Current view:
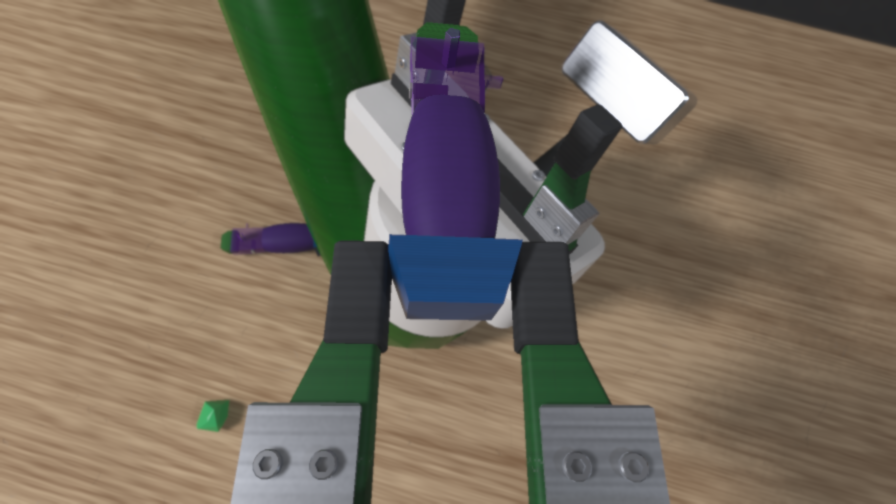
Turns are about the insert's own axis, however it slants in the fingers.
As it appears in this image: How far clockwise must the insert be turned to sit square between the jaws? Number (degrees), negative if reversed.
-7
